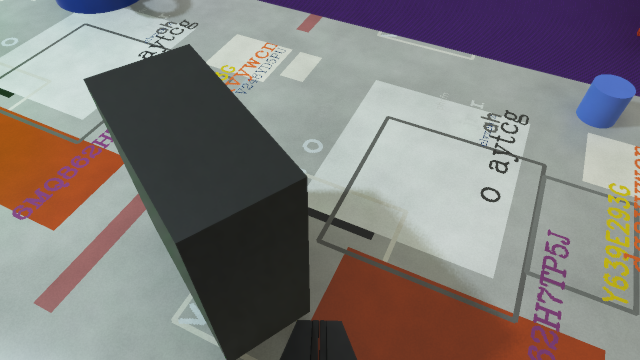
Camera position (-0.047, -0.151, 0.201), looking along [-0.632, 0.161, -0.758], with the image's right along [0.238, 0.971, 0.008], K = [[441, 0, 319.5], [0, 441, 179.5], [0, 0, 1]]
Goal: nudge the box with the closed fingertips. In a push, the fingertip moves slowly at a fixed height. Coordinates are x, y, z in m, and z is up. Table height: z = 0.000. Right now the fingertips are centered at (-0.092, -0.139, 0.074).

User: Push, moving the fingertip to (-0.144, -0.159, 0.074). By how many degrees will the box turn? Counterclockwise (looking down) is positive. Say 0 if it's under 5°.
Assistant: 0

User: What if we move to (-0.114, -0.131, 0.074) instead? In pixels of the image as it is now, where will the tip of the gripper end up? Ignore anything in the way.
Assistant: (328, 272)

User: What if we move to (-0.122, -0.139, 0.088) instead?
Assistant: (295, 231)

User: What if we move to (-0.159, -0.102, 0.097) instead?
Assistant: (377, 113)
